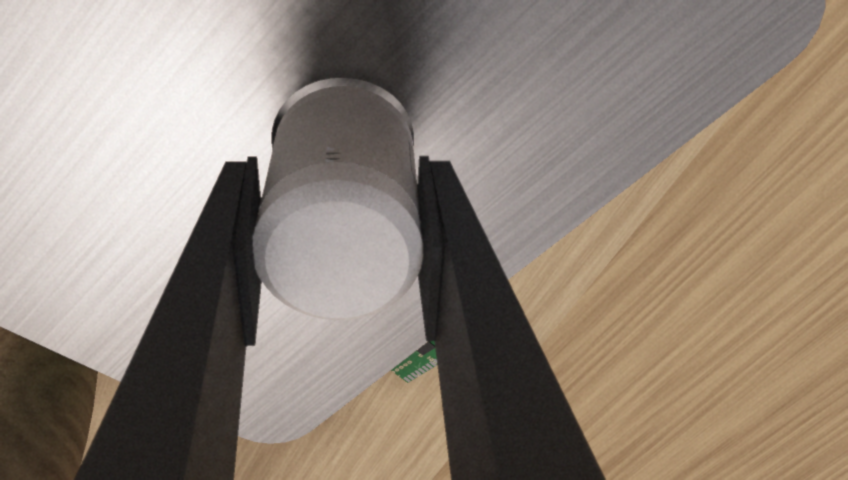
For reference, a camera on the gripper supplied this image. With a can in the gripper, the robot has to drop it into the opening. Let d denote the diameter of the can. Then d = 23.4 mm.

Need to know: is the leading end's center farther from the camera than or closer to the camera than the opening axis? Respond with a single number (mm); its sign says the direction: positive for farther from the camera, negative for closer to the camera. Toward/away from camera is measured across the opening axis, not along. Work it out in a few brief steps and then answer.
Leading end at (344, 145), opening at (343, 142)
Gap along the axis ≈ 2.3 mm
Pushed straight in, it lands at (344, 138)
Its miss has a component of 4.1 px closer to the camera
Scale that way ≈ 4.91 px/mm
Offset = 4.1 / 4.91 = 0.8 mm
Answer: -0.8

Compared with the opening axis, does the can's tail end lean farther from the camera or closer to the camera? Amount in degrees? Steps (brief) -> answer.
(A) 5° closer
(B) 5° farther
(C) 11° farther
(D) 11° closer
If it were straight, the can would be seen about 32° from end-on
It's seen about 27° from end-on
Its tail end leans 32 - 27 = 5° closer to the camera, so its leading end points farther from the camera
Answer: A

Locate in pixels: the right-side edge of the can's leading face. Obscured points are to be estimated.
(401, 145)

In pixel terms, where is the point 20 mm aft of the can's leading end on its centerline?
(341, 205)

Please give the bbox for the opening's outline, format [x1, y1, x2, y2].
[270, 78, 413, 199]

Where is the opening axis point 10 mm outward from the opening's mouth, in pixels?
(343, 174)

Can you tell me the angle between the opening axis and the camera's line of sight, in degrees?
32

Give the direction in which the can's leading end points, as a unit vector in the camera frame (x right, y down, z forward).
[-0.05, -0.56, 0.83]

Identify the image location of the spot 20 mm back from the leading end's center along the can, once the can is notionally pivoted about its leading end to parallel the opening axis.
(346, 216)
